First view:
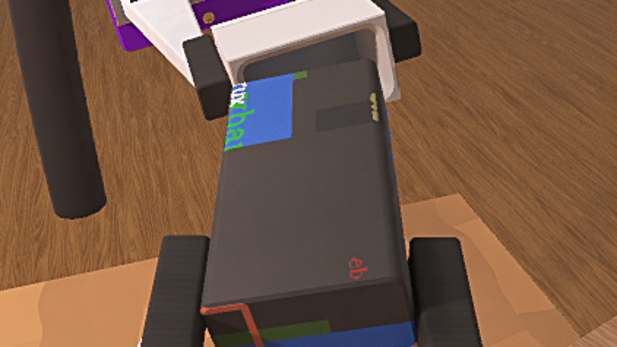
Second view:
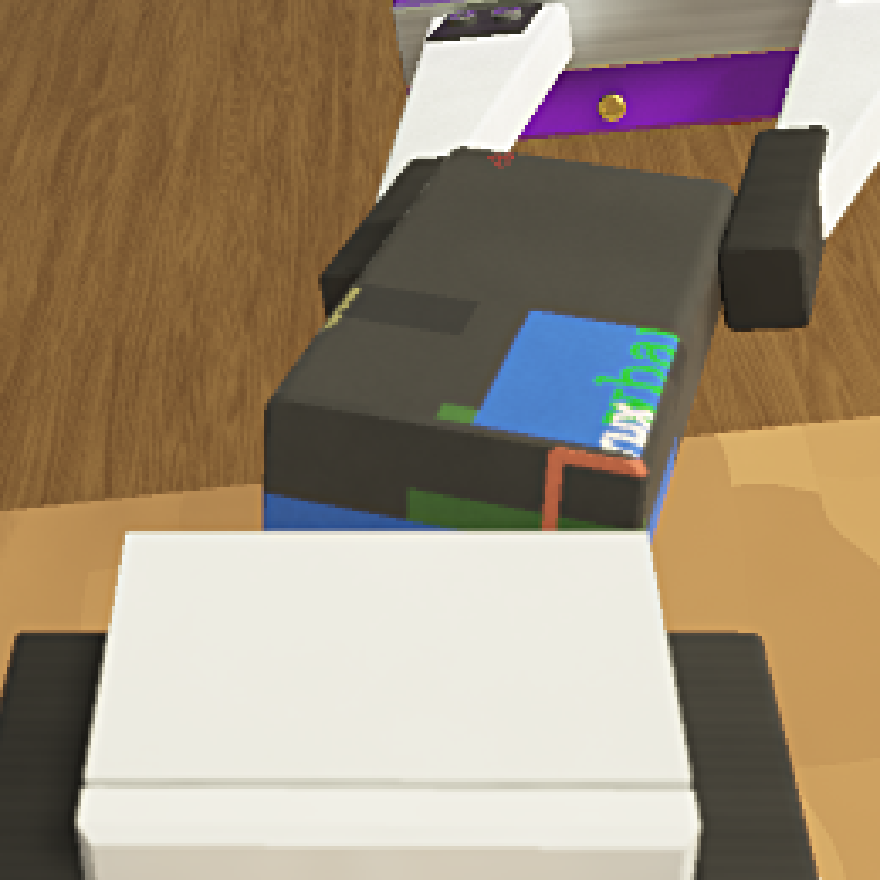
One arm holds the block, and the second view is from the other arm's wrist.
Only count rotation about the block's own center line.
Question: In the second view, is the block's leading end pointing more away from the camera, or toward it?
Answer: toward
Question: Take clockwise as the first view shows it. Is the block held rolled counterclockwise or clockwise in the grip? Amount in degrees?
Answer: counterclockwise, 13°
